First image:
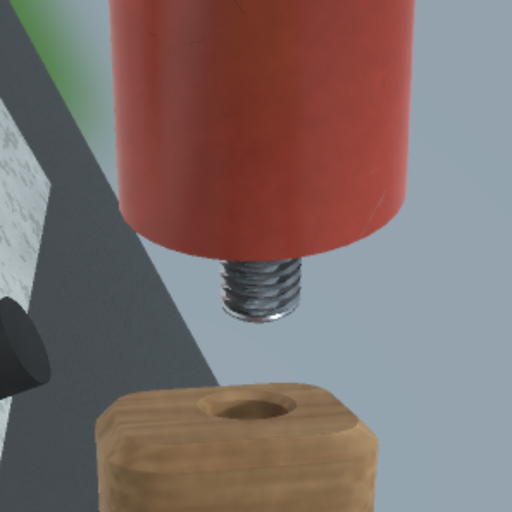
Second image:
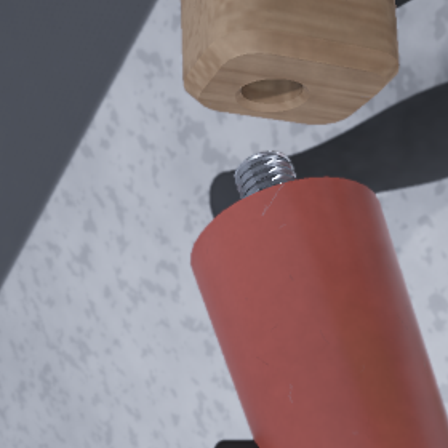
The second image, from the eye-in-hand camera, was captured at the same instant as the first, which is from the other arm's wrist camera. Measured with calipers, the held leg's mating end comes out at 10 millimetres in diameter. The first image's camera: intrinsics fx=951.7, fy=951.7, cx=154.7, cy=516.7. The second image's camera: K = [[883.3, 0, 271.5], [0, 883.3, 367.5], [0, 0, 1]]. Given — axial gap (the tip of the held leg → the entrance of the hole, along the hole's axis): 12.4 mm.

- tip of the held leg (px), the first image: (260, 302)
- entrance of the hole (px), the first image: (246, 404)
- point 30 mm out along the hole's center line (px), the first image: (250, 149)
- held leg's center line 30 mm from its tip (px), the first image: (259, 42)
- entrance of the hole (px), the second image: (272, 96)
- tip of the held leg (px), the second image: (262, 168)
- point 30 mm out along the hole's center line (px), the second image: (280, 270)
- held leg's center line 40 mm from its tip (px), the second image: (334, 381)
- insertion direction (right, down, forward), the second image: [-0.04, -0.99, 0.14]
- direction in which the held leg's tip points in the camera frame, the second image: [-0.27, -0.88, 0.39]
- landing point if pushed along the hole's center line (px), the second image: (259, 98)
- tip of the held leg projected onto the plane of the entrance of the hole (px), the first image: (258, 400)

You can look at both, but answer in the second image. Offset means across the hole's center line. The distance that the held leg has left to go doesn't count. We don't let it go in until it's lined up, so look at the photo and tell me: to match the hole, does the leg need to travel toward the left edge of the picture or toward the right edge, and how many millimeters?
Toward the right edge, 2 mm

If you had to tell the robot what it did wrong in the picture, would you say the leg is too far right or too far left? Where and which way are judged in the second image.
I'd say it's too far left.

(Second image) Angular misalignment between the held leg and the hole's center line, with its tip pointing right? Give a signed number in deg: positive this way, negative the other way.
-14

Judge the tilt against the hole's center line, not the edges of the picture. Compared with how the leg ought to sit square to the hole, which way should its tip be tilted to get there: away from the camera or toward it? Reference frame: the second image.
Toward it

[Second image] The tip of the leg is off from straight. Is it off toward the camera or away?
away

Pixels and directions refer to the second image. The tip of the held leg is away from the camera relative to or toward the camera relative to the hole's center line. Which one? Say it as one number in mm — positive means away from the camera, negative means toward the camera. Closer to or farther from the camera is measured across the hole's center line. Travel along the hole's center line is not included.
0

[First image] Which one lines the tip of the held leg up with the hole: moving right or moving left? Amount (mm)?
left, 1 mm

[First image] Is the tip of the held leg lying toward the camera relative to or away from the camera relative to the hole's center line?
away

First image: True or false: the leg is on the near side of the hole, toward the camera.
False
